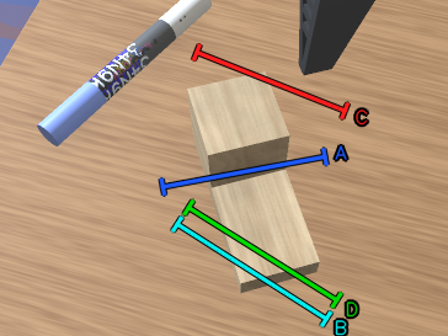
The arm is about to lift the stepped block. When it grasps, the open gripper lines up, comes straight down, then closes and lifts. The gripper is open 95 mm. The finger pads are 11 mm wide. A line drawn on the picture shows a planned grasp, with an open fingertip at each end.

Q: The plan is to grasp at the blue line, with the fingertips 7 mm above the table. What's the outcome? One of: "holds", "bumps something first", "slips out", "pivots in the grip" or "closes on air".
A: holds
